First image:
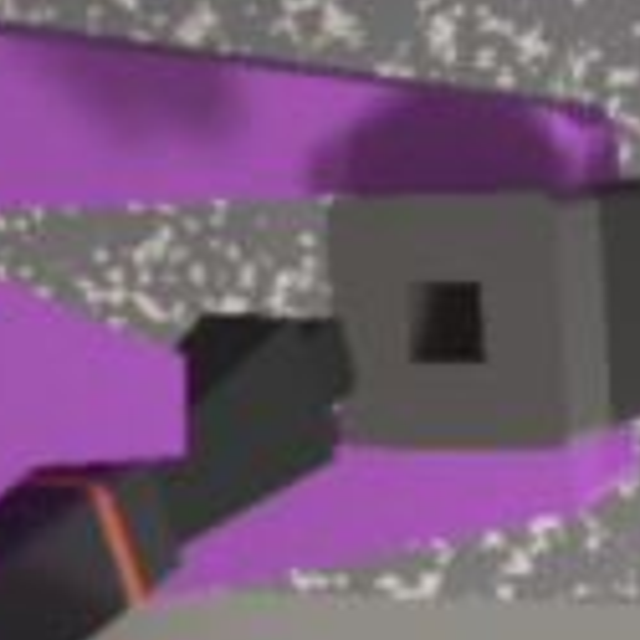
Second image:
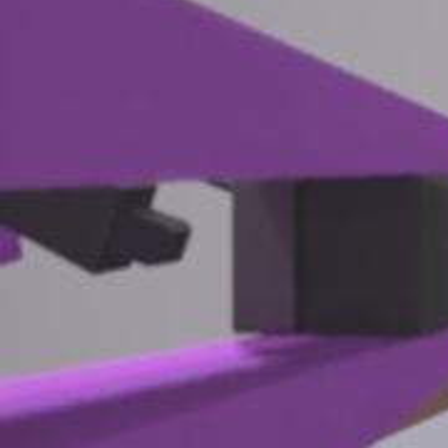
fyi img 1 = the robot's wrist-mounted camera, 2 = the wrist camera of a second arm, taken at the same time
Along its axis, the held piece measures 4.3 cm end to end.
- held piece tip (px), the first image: [323, 344]
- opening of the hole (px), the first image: [445, 323]
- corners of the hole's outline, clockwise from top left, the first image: [405, 282], [480, 281], [485, 364], [411, 364]
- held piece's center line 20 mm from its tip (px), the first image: [147, 486]
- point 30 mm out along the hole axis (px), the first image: [212, 376]
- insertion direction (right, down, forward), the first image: [0.29, -0.14, 0.95]
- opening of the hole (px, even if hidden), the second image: [275, 247]
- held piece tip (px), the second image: [178, 247]
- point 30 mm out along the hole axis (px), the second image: [45, 246]
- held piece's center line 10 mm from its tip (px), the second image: [98, 218]
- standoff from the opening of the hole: 10 mm
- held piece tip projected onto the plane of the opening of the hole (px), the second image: [255, 247]
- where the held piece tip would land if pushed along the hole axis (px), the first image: [391, 328]

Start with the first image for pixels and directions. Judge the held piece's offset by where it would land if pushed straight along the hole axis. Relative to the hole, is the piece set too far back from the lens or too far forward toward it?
Too far back from the lens, 4 mm.

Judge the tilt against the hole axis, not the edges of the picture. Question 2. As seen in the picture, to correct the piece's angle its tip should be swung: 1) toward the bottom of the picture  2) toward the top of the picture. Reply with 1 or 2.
1

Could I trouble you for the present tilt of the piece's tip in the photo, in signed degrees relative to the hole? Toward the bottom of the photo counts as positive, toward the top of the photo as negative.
-18°

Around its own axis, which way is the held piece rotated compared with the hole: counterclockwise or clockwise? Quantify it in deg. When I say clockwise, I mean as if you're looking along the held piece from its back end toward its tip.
0°

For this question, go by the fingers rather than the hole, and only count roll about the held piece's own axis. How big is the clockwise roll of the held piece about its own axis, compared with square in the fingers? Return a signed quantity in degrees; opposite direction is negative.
2

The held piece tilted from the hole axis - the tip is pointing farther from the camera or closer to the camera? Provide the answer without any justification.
closer

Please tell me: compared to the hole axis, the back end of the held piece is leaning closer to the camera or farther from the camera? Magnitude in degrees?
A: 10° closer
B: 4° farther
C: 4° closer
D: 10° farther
D

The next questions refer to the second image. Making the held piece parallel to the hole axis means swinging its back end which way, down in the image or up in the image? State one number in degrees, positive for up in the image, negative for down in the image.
-19

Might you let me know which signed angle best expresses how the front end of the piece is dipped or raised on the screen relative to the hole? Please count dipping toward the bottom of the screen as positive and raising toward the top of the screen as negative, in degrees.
+19°

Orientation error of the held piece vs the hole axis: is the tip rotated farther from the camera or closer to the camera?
farther
